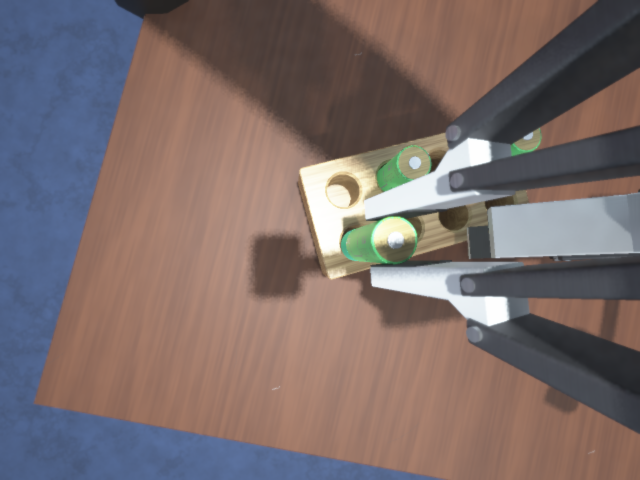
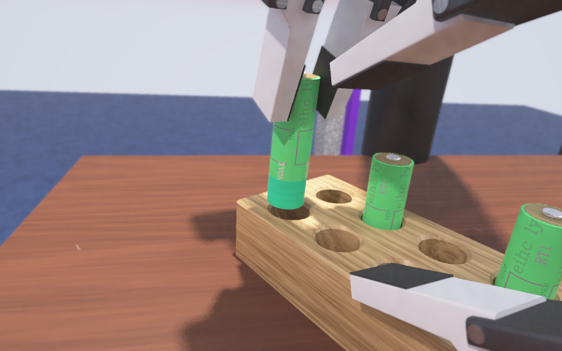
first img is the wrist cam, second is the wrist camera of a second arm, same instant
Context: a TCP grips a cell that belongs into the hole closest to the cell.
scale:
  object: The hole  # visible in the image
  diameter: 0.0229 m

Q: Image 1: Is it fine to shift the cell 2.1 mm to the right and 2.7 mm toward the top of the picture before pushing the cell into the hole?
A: Yes. It's already straight, so go ahead.
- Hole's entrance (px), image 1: [357, 241]
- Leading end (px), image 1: [356, 245]
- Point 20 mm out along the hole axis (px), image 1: [365, 240]
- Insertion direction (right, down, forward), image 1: [-0.10, 0.03, 0.99]
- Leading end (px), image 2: [285, 200]
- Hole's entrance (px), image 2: [290, 208]
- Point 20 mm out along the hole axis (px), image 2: [293, 176]
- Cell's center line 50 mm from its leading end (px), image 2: [294, 114]
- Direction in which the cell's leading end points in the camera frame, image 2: [-0.09, 0.92, 0.39]
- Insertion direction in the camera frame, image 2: [-0.06, 0.92, 0.38]
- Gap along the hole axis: 4.5 mm
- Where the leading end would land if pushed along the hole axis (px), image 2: [284, 207]
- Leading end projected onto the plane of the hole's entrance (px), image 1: [354, 245]
